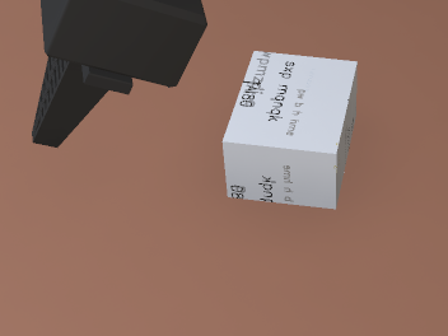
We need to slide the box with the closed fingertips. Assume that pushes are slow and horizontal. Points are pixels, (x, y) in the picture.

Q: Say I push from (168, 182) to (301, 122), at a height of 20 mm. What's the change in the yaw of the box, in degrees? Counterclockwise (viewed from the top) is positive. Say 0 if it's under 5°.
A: 25
